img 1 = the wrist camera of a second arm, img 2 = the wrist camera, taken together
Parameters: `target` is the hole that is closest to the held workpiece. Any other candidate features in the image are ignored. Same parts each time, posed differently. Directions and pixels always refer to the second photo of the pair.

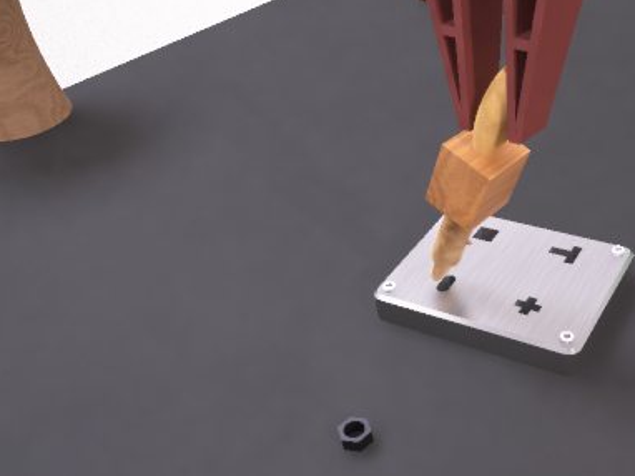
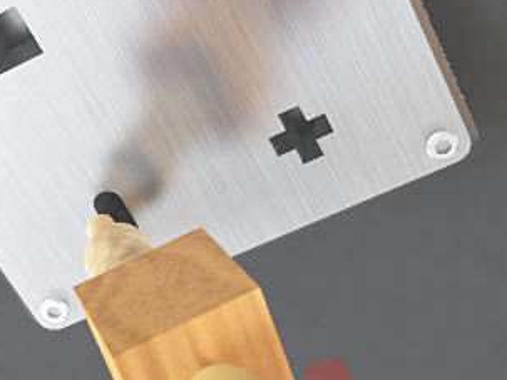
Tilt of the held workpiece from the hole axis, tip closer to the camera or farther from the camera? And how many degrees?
farther, 14 degrees
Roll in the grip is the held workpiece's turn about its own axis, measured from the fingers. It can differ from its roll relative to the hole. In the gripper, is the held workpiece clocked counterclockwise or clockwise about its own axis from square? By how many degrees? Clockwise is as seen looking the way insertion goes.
counterclockwise, 1 degree
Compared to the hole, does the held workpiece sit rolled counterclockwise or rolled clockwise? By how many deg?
clockwise, 9 degrees
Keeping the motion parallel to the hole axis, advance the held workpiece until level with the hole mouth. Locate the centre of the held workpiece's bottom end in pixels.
(105, 225)
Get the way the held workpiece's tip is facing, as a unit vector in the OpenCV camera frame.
[-0.29, -0.32, 0.90]
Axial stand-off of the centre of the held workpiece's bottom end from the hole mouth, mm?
3.7 mm

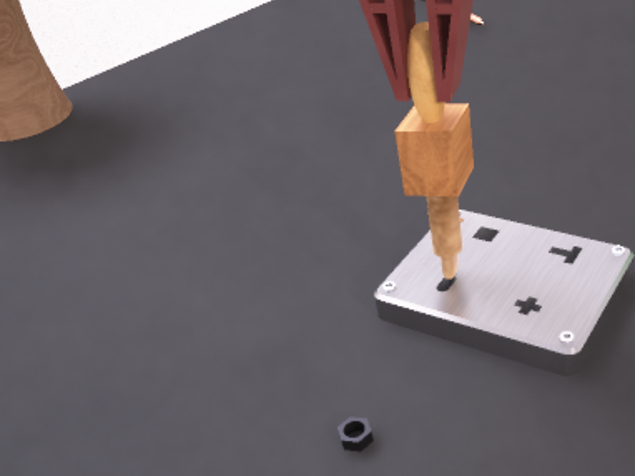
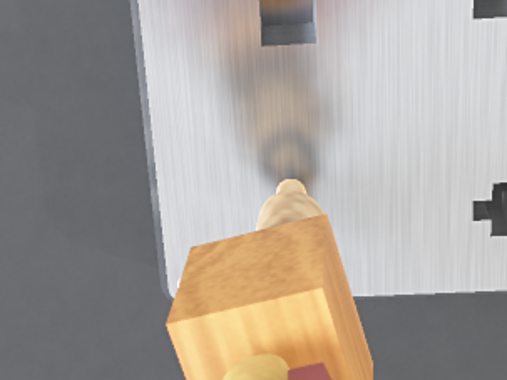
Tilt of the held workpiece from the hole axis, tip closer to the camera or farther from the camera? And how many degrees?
farther, 4 degrees
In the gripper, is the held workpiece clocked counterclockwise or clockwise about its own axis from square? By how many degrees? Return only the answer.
0 degrees
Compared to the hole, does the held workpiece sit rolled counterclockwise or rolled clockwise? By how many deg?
counterclockwise, 14 degrees
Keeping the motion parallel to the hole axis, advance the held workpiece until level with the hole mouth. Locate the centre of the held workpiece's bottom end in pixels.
(296, 197)
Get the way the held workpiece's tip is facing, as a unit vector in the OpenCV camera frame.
[0.14, -0.40, 0.91]
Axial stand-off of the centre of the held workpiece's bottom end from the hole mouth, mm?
1.8 mm

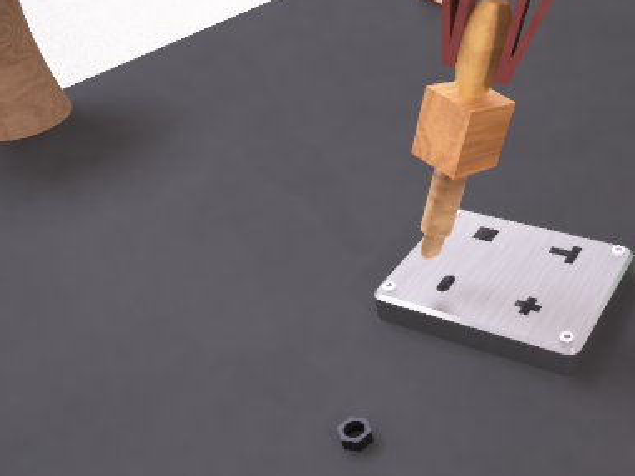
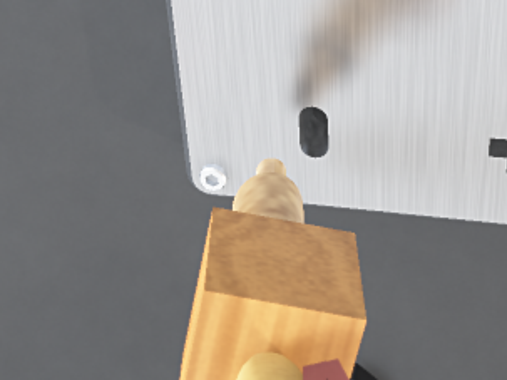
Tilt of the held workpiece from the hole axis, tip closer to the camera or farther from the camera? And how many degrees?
farther, 16 degrees
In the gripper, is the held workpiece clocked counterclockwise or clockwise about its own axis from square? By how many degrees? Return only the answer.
clockwise, 28 degrees
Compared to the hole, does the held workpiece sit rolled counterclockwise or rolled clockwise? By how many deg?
clockwise, 13 degrees
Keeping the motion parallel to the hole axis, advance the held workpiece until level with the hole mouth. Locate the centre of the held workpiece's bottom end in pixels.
(285, 136)
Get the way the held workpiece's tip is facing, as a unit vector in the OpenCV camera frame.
[0.07, -0.45, 0.89]
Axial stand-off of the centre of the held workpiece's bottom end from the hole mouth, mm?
12.2 mm
